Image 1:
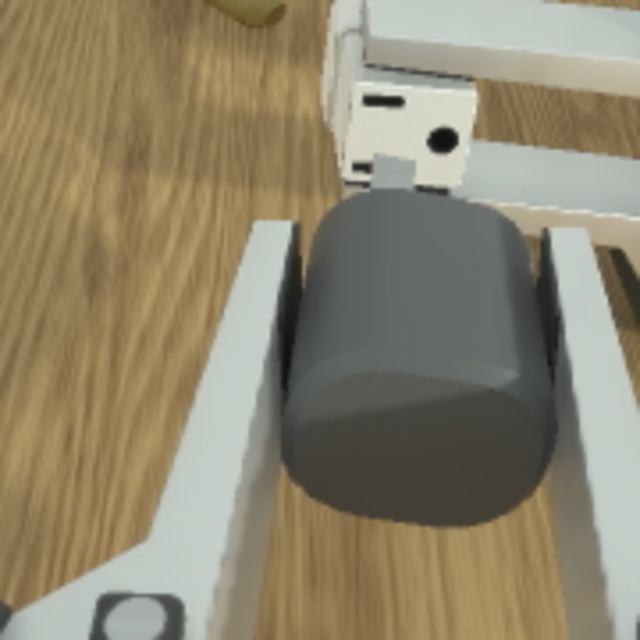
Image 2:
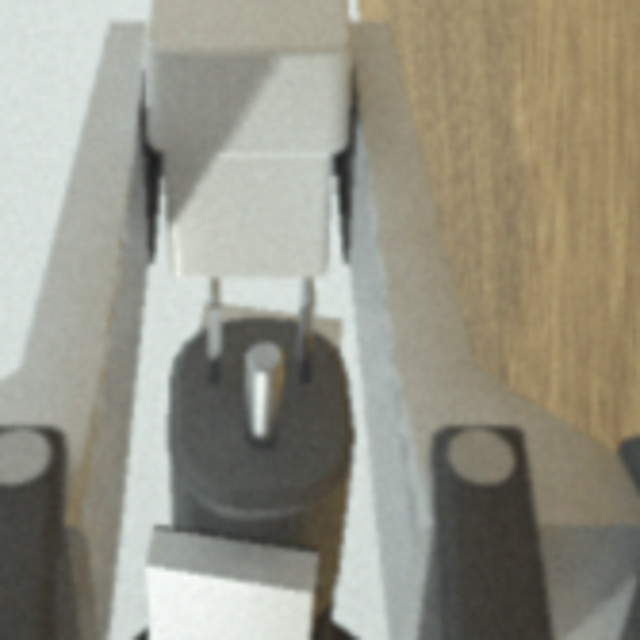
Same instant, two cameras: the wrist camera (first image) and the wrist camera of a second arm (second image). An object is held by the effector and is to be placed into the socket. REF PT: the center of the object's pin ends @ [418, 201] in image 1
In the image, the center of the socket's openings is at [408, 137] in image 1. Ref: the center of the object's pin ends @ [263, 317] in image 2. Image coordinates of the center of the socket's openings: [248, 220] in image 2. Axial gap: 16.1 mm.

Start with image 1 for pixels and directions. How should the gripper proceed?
Tilt the object's back end 7 deg right and 4 deg to the far side, pivoting on its tip. Turn it 3 deg counterclockwise, as seen from its back end. Move the object 0.7 mm right and 1.8 mm to the near side. Then guide it straight in.
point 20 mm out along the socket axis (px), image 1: [424, 204]
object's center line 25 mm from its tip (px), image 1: [418, 297]
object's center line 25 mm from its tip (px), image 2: [259, 430]
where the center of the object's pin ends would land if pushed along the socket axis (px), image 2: [264, 220]
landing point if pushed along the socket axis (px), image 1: [406, 147]
